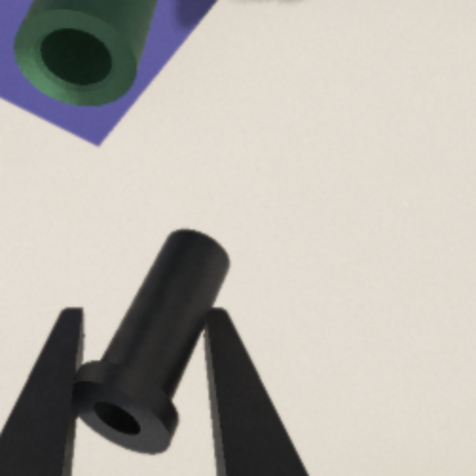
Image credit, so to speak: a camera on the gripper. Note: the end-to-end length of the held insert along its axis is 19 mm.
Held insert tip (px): x=197, y=254
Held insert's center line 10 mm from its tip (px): x=158, y=333
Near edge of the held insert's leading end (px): x=205, y=233
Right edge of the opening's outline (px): x=110, y=70
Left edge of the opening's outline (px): x=38, y=51
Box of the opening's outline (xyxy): [38, 31, 110, 88]
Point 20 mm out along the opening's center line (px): x=11, y=223
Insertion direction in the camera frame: [0.18, -0.68, 0.71]
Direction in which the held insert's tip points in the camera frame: [0.41, -0.57, 0.71]
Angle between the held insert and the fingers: 28°
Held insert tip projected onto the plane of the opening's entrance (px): x=208, y=179
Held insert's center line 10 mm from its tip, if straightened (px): x=183, y=345

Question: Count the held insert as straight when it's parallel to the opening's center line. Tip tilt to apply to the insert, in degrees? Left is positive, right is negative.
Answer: +14°

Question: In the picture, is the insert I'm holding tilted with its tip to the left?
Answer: No

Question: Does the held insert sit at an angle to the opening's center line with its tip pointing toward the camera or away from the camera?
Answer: Away

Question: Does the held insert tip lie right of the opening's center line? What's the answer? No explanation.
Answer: Yes

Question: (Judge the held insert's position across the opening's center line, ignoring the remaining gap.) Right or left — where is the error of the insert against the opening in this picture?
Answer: Right

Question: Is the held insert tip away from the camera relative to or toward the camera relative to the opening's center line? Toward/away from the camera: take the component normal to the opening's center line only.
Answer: Away

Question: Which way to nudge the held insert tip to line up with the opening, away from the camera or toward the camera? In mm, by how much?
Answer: 12.8 mm toward
